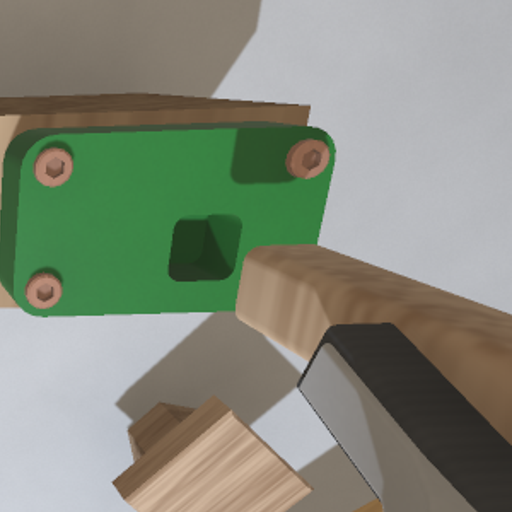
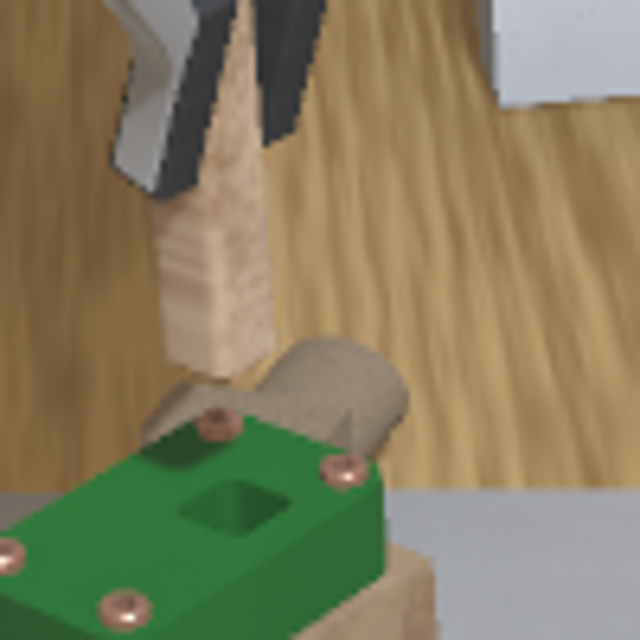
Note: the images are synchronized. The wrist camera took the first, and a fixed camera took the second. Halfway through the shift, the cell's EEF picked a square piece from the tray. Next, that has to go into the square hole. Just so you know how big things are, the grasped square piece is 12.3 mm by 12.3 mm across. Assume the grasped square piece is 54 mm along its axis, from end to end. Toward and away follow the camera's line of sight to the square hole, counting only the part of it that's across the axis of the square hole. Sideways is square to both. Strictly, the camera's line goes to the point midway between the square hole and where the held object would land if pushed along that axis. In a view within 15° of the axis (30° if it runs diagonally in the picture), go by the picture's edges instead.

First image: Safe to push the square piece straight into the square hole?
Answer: Yes. It's lined up and straight, so guide it straight in.
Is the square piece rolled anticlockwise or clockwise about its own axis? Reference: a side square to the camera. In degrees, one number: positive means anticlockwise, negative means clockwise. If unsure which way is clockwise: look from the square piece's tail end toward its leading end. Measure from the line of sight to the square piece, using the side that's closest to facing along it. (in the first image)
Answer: 26
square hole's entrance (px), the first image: (204, 248)
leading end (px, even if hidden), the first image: (276, 282)
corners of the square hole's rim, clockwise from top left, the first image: (175, 215), (244, 213), (232, 280), (166, 282)
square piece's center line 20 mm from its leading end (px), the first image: (365, 325)
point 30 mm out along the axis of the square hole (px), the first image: (304, 295)
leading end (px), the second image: (221, 355)
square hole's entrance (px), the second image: (233, 507)
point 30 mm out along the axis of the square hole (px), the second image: (217, 308)
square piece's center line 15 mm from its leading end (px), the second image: (213, 254)
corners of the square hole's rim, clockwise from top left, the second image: (168, 512), (229, 474), (298, 501), (237, 540)
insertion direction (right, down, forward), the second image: [0.09, 0.95, 0.29]
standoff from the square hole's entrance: 2.29 cm
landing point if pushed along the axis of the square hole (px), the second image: (233, 507)
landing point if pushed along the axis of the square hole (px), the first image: (204, 248)
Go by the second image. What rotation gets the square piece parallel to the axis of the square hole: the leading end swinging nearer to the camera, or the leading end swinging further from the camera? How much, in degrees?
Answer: 0 degrees
